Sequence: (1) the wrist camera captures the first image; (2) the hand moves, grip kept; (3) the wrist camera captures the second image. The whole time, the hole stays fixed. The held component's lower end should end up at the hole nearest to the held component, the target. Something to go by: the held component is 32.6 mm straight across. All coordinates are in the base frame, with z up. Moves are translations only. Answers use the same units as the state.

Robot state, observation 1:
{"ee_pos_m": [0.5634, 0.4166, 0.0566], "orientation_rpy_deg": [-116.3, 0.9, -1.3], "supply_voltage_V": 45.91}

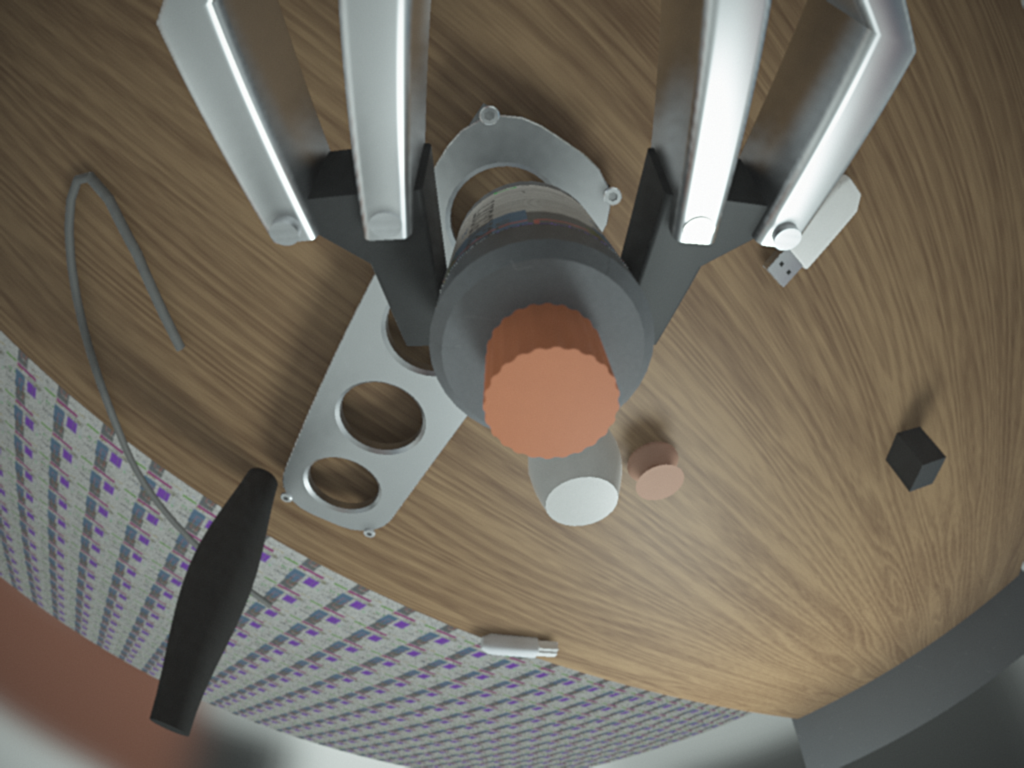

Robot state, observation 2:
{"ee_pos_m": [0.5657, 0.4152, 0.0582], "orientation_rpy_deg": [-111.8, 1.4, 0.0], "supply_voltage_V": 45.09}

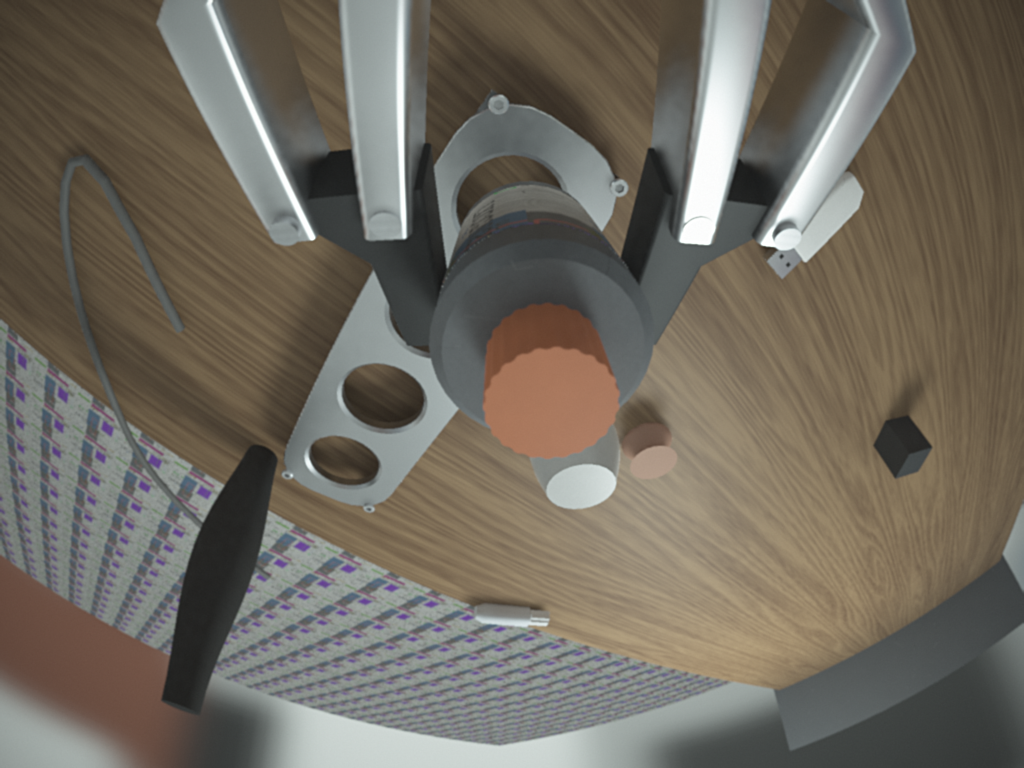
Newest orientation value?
[-111.8, 1.4, 0.0]
